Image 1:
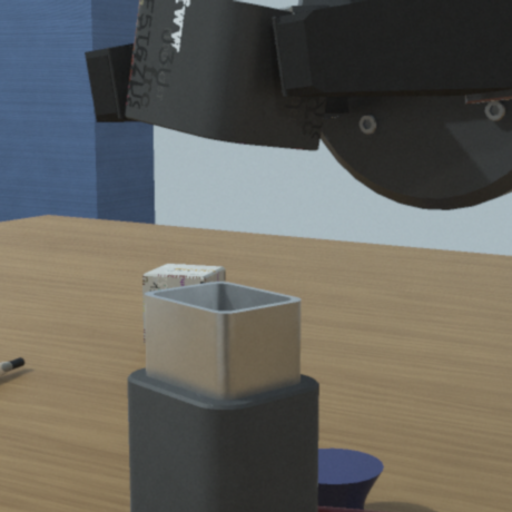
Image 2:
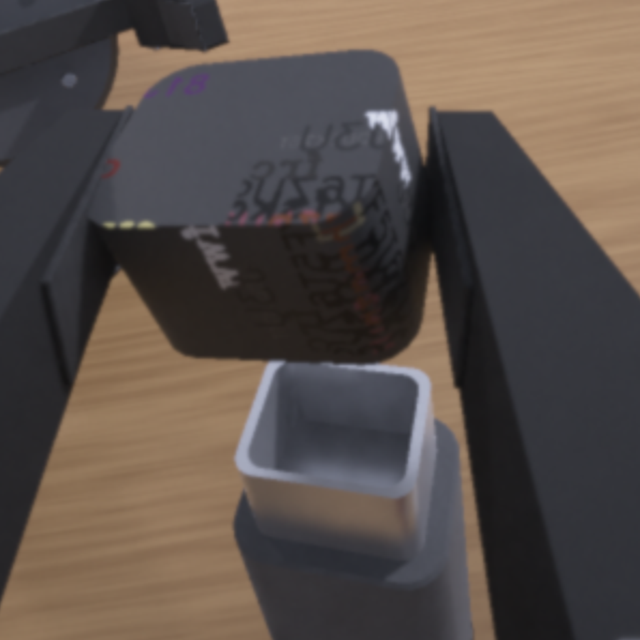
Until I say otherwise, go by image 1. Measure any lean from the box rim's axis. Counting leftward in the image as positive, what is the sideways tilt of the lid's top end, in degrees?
-9°

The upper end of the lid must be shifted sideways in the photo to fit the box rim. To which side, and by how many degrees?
Left, 9°
